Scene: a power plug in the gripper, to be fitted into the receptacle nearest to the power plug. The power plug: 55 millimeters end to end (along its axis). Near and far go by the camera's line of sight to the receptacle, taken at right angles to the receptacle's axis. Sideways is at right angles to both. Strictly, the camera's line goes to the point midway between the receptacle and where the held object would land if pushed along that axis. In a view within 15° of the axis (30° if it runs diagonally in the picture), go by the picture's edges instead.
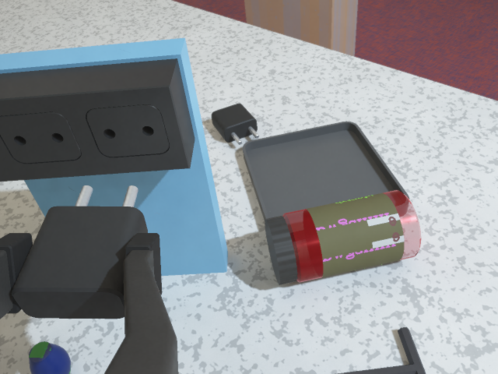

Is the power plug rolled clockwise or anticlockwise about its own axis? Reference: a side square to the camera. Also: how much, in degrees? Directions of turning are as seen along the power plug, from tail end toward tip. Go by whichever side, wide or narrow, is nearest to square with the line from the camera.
anticlockwise, 24.9°
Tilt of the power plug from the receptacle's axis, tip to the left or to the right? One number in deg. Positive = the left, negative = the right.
0.9
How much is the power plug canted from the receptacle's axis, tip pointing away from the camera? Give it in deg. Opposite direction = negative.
-2.9
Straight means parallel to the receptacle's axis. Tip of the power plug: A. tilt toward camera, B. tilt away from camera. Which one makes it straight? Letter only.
B
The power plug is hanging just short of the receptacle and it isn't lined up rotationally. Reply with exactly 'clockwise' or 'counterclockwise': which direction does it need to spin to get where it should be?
counterclockwise
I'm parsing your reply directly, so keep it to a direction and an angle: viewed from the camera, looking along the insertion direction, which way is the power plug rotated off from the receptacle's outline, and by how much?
clockwise 5.2°
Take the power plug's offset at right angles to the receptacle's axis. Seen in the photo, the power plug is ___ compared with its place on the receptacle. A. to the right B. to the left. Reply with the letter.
A
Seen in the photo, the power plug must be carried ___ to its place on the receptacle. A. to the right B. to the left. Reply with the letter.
B
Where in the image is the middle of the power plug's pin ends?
(110, 188)
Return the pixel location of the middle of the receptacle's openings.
(128, 132)
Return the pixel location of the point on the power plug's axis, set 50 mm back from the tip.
(75, 292)
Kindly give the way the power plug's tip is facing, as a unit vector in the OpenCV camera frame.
[0.01, -0.70, 0.71]
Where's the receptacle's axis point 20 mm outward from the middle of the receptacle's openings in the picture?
(119, 158)
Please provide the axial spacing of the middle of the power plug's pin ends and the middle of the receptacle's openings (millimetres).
39.8 mm
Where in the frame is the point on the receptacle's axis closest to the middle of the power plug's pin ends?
(108, 187)
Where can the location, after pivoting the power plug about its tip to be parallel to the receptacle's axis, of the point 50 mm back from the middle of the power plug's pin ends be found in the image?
(74, 288)
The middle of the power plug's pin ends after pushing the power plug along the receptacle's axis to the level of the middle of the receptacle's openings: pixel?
(130, 133)
